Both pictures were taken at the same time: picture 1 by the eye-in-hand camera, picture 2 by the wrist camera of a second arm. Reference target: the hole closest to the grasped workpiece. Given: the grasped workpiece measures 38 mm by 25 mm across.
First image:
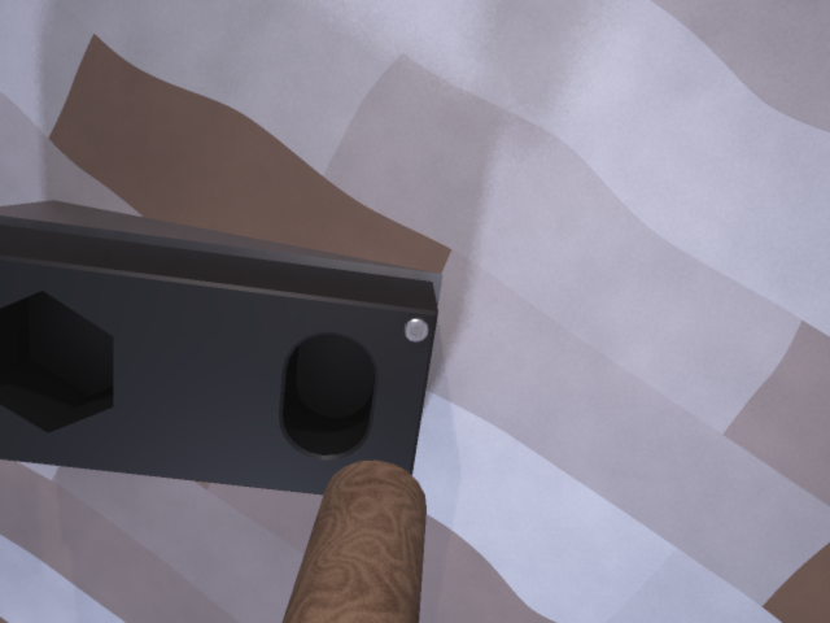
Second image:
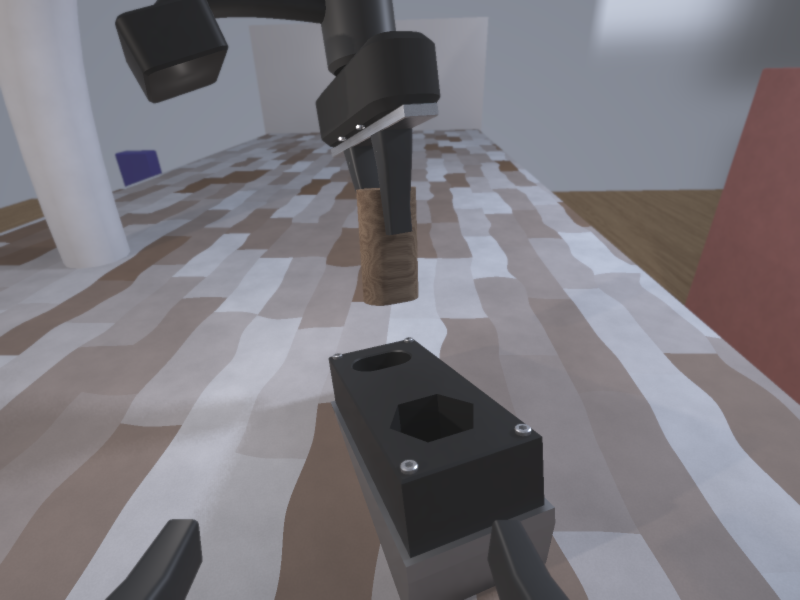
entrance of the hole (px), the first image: [327, 398]
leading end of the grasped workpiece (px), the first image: [374, 527]
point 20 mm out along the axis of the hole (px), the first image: [319, 431]
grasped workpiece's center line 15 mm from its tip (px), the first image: [366, 571]
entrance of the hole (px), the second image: [381, 360]
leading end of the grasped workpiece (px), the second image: [391, 298]
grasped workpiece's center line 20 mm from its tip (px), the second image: [390, 269]
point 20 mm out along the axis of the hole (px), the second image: [377, 330]
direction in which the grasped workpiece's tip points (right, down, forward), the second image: [0.04, 0.95, 0.30]
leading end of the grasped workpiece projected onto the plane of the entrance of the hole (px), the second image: [397, 346]
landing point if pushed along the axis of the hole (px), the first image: [378, 455]

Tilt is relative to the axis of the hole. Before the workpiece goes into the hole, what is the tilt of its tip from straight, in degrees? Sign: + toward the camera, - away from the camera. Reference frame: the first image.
+3°

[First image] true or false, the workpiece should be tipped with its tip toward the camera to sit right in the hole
false

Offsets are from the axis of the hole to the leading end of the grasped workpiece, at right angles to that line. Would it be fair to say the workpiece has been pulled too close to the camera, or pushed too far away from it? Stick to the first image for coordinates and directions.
pushed

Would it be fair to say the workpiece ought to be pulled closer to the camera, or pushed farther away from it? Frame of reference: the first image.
pulled

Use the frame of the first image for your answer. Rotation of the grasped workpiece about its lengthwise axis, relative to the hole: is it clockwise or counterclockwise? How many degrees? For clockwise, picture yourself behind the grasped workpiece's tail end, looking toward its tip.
5° counterclockwise

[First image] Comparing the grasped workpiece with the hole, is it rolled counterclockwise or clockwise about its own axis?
counterclockwise

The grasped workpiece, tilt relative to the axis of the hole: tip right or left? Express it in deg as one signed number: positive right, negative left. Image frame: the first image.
4

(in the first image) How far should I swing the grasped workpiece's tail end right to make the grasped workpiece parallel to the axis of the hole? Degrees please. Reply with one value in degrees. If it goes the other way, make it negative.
4

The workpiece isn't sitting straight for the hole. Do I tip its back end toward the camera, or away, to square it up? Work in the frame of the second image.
Away

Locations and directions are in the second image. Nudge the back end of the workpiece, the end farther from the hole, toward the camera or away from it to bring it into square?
Away from it

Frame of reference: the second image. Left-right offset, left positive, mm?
-11 mm

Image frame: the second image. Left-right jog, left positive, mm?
11 mm

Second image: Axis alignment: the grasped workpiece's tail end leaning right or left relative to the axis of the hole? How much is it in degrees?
4° right
